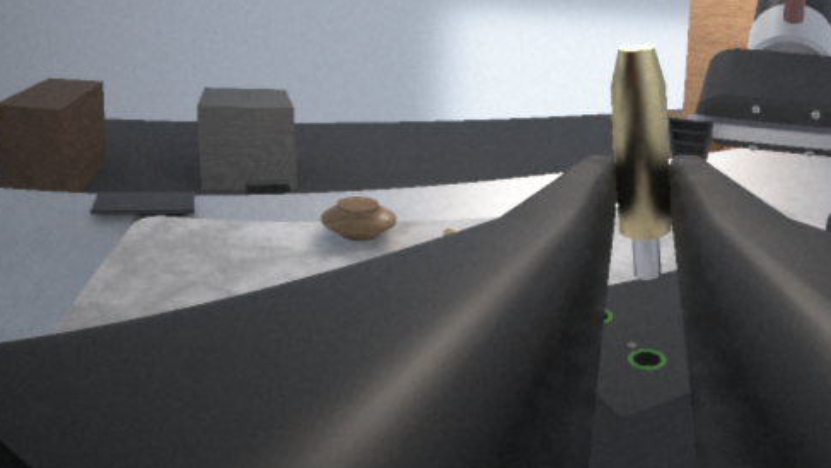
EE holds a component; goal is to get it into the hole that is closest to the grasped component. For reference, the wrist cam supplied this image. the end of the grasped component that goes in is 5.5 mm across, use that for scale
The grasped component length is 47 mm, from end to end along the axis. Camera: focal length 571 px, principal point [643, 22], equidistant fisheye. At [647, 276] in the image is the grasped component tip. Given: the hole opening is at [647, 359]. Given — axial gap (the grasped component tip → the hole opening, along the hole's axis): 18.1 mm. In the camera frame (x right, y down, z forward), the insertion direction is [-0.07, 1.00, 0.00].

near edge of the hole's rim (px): [646, 366]
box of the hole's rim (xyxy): [632, 351, 661, 366]
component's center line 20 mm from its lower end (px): [643, 186]
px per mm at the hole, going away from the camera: 2.6
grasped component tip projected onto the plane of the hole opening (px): [641, 349]
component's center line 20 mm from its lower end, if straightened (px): [654, 183]

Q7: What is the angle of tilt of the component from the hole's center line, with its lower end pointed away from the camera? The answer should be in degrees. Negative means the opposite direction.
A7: 5

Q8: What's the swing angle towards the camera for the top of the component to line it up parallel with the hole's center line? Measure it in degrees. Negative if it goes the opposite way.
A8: -5

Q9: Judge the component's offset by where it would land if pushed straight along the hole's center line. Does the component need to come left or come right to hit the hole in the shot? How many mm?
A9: Right, 1 mm

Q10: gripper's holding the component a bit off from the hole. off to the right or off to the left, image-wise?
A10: to the left

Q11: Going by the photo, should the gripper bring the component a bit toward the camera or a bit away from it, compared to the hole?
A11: A bit toward the camera, 4 mm.
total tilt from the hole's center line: 8 degrees
